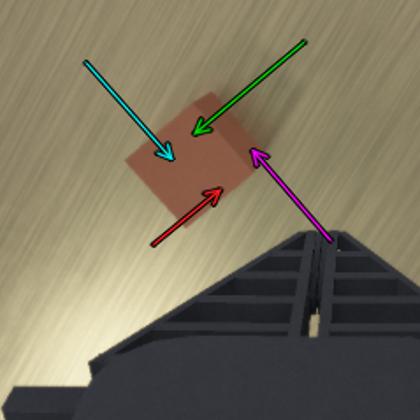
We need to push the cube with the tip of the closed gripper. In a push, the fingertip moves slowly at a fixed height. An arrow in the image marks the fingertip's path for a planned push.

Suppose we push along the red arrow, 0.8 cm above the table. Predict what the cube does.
It slides, and turns counterclockwise by about 25° (seen from above).

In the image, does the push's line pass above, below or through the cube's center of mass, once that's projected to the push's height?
Below it

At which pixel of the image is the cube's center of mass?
(199, 157)

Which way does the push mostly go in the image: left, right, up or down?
right
